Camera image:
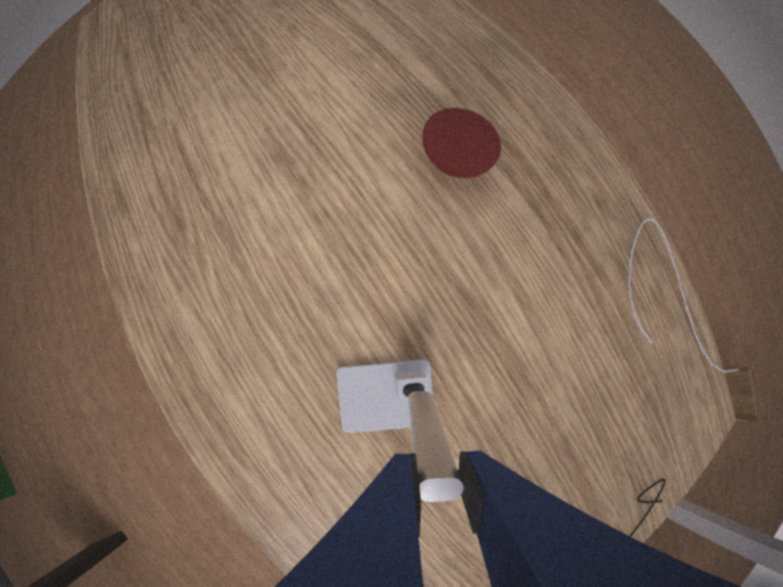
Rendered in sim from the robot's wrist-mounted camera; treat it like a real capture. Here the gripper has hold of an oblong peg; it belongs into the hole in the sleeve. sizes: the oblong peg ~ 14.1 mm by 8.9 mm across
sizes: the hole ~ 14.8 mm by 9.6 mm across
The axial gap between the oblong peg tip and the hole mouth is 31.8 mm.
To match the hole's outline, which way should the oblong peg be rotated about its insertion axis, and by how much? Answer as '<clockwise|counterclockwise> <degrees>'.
counterclockwise 4.8

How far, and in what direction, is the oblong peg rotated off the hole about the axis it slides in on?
4.8 degrees clockwise

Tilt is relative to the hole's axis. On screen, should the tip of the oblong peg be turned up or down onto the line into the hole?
down

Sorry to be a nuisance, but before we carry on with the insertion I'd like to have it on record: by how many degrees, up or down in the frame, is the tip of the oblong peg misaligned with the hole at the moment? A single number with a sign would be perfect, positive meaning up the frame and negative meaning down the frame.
+7.5°

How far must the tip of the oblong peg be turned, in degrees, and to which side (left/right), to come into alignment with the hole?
3.9 degrees, left

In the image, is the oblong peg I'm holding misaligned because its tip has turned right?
Yes
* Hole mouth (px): [413, 389]
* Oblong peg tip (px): [420, 398]
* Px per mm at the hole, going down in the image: 1.5
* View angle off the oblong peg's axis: 18.6 deg
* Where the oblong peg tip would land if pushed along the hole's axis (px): [413, 390]
